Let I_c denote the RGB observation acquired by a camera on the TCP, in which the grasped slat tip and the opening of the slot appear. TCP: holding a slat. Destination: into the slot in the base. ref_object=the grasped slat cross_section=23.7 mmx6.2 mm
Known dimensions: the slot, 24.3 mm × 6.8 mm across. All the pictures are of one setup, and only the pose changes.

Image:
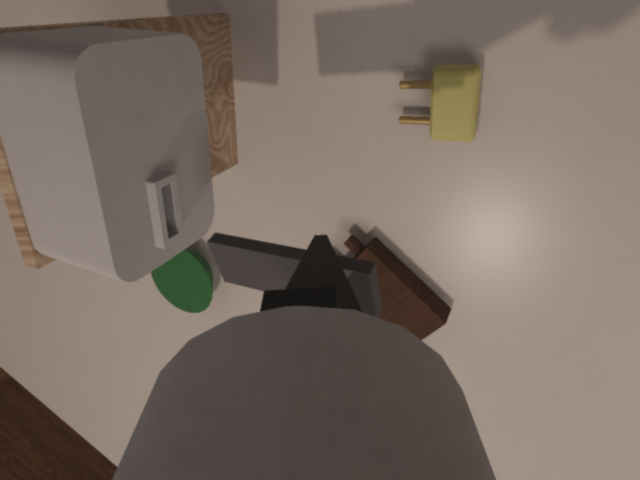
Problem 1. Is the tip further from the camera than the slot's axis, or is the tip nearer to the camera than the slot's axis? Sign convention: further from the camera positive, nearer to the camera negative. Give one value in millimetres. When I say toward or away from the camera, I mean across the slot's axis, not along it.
12.2
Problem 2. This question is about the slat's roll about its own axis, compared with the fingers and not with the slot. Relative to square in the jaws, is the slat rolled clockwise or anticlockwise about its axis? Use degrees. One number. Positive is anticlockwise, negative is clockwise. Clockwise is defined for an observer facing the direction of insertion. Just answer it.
15
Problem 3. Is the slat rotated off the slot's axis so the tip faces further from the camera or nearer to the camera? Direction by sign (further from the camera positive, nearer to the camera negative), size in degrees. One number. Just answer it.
6
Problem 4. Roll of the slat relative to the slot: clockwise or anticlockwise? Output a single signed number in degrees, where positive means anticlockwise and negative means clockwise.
15
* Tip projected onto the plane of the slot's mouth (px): [178, 245]

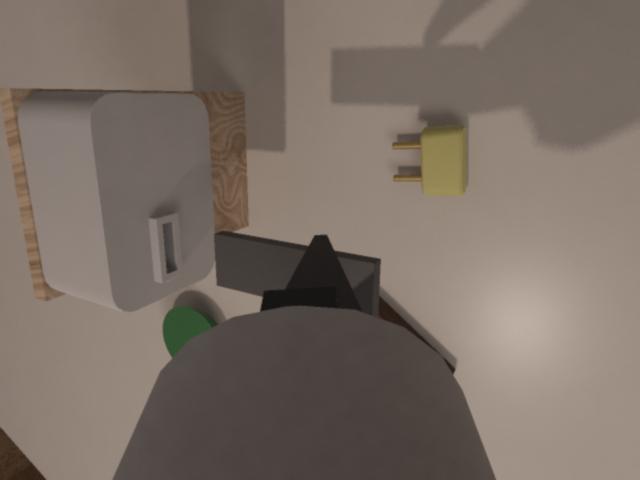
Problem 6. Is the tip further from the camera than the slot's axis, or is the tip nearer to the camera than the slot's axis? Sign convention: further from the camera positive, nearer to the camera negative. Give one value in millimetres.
-0.1
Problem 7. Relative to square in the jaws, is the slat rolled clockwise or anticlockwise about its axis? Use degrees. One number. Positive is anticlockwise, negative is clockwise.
-10
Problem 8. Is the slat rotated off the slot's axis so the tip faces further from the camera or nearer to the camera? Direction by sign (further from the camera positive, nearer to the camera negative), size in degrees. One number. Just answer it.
0
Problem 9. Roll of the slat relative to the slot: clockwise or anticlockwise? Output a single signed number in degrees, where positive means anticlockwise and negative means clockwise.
0
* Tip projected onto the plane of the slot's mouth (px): [170, 247]

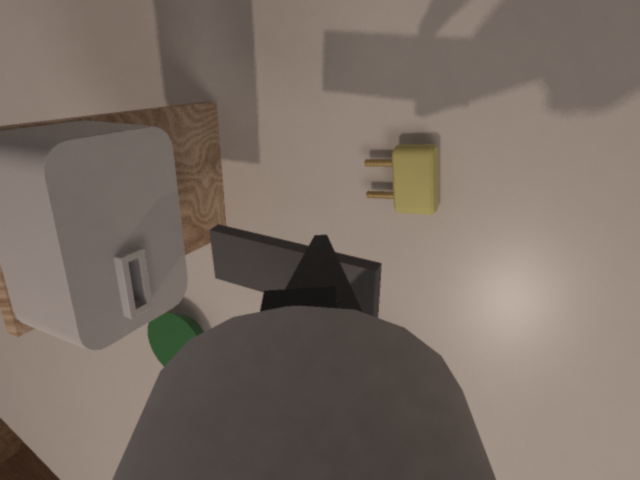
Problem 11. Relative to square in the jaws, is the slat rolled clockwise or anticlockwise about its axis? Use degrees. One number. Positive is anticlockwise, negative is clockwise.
0
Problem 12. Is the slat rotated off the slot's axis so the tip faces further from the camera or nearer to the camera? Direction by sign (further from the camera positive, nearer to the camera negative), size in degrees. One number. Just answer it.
-3
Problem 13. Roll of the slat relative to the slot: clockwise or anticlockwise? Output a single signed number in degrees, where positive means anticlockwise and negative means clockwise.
6
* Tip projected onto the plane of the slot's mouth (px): [148, 236]

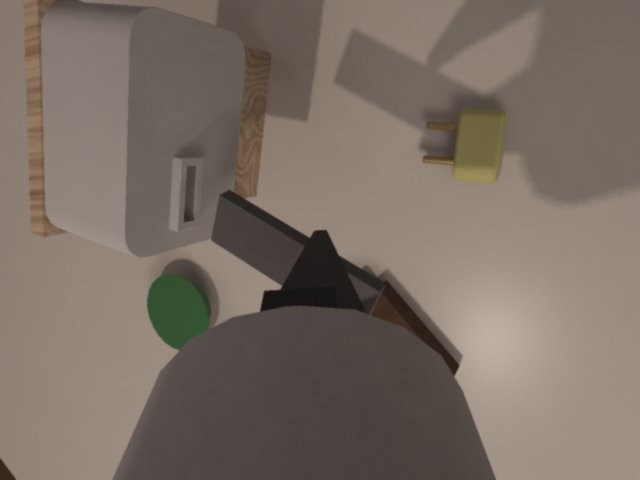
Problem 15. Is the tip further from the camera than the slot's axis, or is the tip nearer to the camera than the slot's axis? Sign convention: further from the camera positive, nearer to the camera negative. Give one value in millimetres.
1.5
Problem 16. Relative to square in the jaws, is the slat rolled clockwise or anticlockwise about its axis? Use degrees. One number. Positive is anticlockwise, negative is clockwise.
0
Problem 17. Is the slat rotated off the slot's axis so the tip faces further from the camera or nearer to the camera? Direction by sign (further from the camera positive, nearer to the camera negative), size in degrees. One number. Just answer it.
-9
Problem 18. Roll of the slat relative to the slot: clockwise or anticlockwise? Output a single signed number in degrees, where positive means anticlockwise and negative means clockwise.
14
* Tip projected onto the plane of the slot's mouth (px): [189, 206]

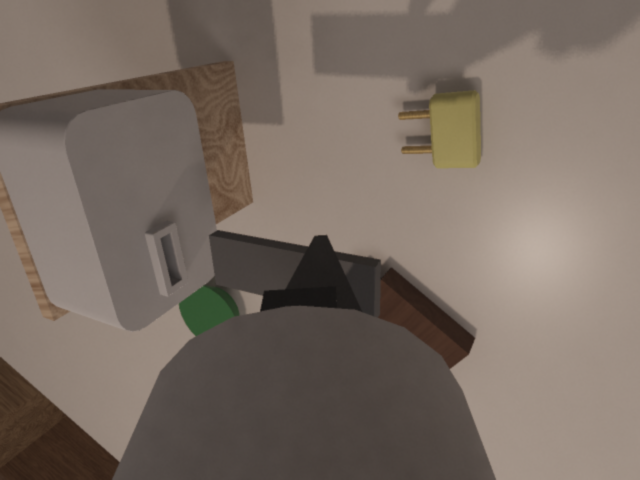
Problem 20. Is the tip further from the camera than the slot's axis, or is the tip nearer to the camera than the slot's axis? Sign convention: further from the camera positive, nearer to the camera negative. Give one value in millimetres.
3.6
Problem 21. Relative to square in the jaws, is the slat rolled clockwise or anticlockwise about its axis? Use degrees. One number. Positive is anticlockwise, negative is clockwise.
-2
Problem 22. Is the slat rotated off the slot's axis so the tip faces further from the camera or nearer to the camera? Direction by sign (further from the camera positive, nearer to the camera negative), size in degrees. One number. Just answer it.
-3
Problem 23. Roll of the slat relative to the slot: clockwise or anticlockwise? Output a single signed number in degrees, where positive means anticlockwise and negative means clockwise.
-2
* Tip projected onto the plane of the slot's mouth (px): [180, 249]

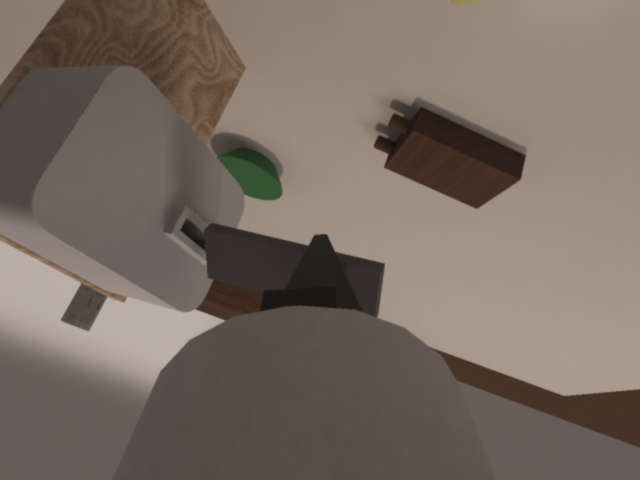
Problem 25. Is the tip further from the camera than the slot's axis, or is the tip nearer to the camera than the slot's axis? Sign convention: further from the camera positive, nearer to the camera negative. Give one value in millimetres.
-1.6
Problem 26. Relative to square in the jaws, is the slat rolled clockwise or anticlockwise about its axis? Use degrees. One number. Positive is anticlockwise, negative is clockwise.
0
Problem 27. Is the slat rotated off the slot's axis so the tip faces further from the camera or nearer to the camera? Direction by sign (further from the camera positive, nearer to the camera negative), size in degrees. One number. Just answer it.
-10
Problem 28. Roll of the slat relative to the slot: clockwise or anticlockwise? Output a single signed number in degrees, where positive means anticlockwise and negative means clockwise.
-37
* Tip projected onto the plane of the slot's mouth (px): [194, 247]

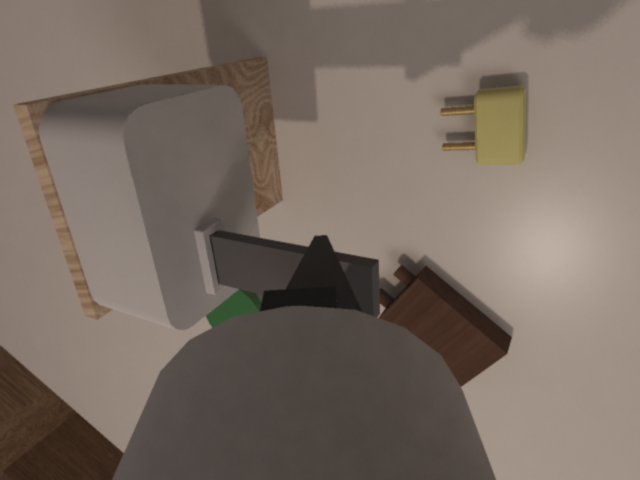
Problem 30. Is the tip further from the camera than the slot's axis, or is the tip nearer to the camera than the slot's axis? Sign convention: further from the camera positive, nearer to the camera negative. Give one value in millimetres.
0.0
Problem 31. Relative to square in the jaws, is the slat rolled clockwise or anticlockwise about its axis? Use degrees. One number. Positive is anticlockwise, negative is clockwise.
0
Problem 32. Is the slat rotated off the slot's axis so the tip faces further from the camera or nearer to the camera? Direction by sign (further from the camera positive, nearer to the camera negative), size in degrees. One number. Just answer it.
0
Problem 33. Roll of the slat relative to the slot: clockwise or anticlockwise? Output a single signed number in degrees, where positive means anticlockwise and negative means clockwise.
0
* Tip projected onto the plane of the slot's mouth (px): [219, 257]

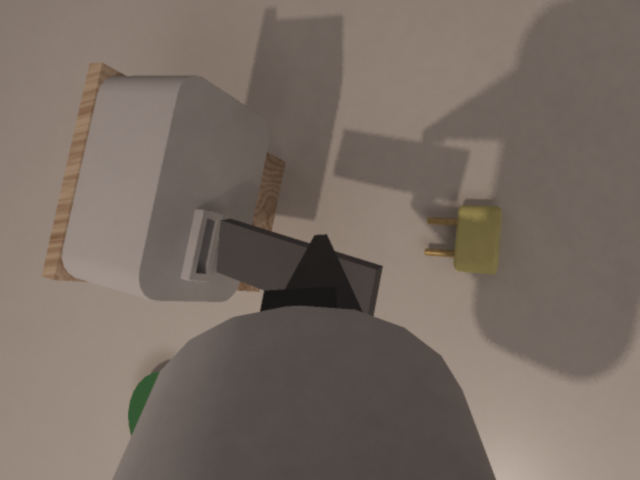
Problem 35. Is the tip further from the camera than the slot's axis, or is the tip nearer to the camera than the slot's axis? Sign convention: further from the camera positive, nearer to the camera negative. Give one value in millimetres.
2.2
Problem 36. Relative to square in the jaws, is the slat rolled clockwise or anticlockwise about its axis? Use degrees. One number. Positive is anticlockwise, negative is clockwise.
-14
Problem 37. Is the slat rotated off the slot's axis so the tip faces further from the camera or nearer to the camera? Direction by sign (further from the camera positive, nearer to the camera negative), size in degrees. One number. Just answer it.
0
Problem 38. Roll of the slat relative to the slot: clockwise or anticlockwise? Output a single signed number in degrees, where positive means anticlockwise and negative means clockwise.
18
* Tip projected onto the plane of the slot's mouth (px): [210, 242]
